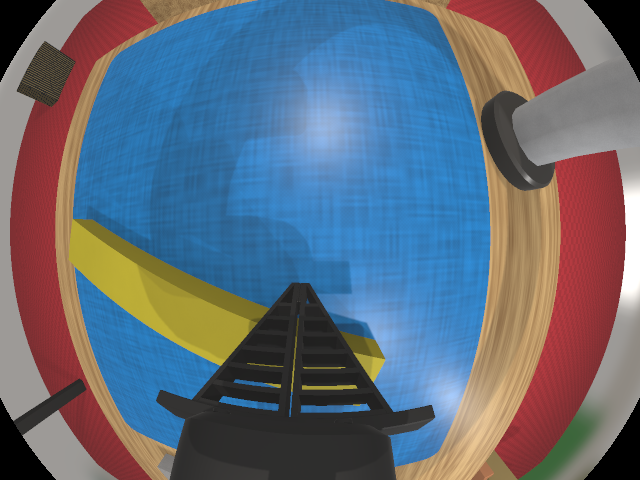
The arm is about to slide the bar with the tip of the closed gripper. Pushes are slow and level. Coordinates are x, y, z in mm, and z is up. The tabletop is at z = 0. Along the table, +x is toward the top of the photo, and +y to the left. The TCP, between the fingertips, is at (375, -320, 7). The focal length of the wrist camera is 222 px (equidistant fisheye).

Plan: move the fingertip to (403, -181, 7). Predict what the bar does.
It slides along with almost no turn.
